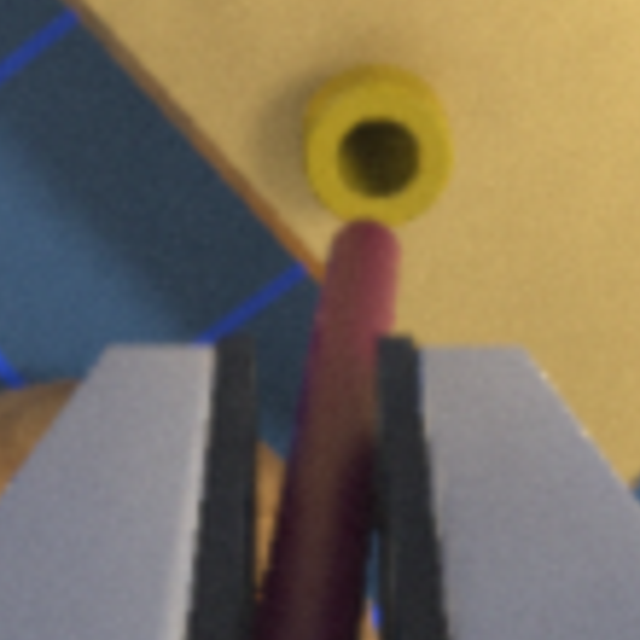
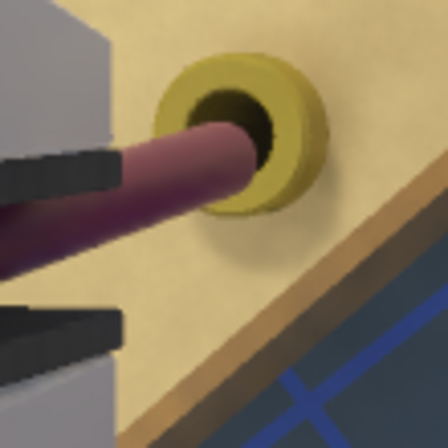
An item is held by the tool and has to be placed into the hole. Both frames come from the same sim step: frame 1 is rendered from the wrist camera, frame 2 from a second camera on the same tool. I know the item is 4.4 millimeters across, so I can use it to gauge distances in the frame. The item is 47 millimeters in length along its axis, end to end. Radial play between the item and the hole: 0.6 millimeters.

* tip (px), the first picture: (365, 252)
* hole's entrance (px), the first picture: (377, 159)
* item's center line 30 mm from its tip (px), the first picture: (328, 494)
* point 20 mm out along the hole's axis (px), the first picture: (390, 295)
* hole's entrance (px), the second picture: (228, 136)
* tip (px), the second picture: (220, 159)
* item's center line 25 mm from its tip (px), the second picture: (25, 224)
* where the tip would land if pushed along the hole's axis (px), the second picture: (267, 154)
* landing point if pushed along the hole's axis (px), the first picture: (361, 194)
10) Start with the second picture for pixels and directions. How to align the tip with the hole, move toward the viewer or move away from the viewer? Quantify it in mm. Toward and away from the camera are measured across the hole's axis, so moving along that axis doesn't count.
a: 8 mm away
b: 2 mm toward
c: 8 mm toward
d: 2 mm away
d
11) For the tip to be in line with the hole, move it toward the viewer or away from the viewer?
away
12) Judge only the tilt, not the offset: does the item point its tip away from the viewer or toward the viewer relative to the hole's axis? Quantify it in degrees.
toward, 4 degrees
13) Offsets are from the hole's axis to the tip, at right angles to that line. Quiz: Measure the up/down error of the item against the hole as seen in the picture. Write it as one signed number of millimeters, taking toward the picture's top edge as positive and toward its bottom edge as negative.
-1 mm
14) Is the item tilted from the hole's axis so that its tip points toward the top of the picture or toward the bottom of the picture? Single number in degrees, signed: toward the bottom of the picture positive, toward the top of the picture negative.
-4
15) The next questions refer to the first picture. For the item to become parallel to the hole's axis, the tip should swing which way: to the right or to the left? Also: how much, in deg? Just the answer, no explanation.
left, 4 degrees
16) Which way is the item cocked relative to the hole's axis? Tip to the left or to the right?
right
